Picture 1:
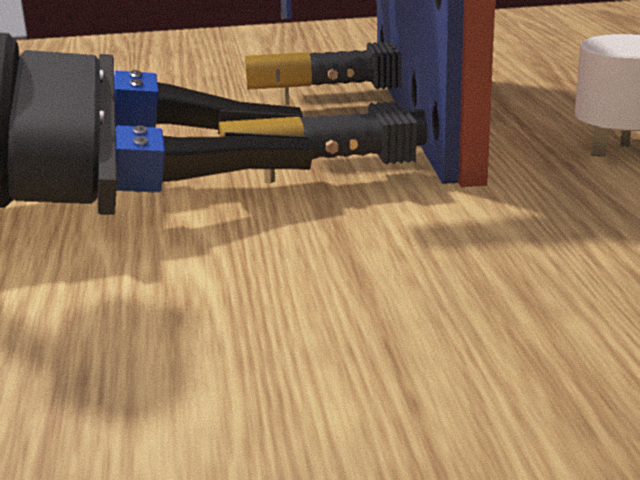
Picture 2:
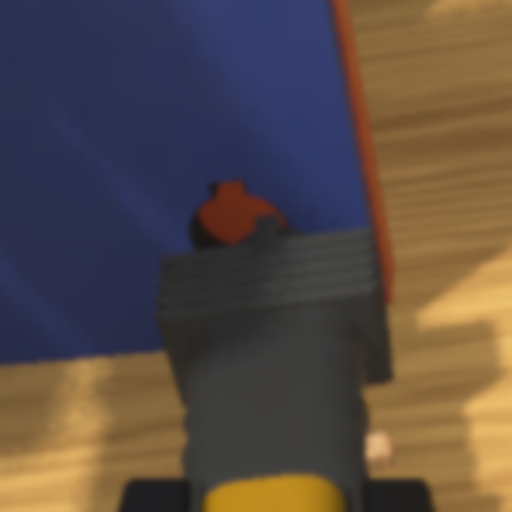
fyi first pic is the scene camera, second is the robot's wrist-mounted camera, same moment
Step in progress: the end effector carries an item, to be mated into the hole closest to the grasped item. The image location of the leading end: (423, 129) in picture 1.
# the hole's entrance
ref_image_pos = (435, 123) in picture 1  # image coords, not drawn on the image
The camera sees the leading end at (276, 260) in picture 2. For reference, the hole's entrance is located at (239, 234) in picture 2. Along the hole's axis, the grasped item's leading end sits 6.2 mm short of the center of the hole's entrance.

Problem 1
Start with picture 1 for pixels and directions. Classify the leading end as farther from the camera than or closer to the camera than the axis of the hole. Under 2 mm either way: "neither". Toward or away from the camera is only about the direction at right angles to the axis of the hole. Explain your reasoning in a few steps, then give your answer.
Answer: Picture 1: leading end at (423, 129), hole at (435, 123)
Picture 2: leading end at (276, 260), hole at (239, 234)
Let g be the gap along the axis, d the offset away from picture 1's camera, and s the offset downward in picture 1
s ≈ 2.4 mm
In picture 1 it looks 5.0 mm out along the axis: 0.98 g + 0.2 d = 5.0
In picture 2 it looks 5.7 mm across the axis (right is positive): -0.79 d + 0.61 s = 5.7
Solving: g = 6.2 mm, d = -5.4 mm
Final answer: closer
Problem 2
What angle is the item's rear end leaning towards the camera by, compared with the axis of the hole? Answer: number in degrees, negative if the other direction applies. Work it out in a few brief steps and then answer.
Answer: If it were straight, the item would be seen about 79° from end-on
It's seen about 74° from end-on
Its rear end leans 79 - 74 = 5° closer to the camera, so its leading end points farther from the camera
Final answer: 5
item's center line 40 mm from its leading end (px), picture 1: (327, 136)
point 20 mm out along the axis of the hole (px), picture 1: (388, 126)
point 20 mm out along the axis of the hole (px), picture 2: (225, 325)
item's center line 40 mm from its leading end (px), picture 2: (276, 458)
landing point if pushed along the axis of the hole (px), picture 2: (280, 233)
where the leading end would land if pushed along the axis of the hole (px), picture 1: (438, 128)
